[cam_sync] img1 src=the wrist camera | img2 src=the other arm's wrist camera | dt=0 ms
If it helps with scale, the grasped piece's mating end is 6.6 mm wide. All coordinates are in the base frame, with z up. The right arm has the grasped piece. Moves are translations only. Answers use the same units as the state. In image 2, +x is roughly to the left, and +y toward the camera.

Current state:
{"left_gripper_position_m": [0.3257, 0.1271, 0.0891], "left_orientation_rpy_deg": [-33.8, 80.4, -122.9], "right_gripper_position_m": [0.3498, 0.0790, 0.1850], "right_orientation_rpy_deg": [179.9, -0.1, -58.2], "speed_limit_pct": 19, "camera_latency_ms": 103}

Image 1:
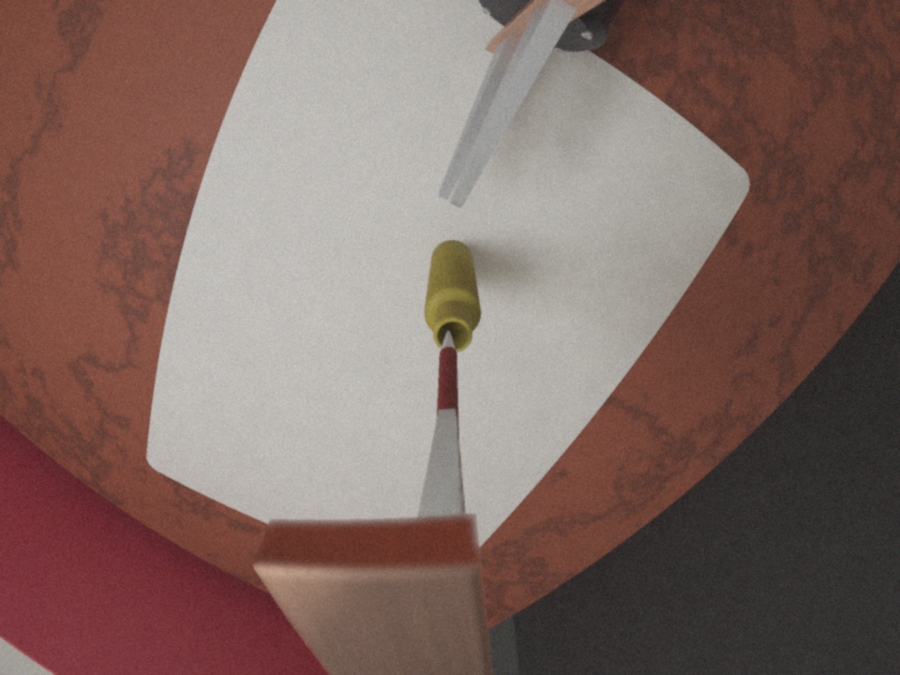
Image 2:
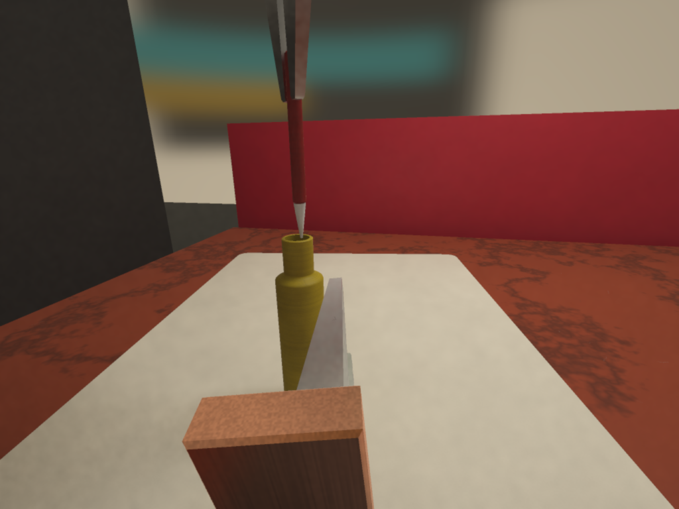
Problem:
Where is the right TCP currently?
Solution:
[0.3498, 0.0790, 0.1850]
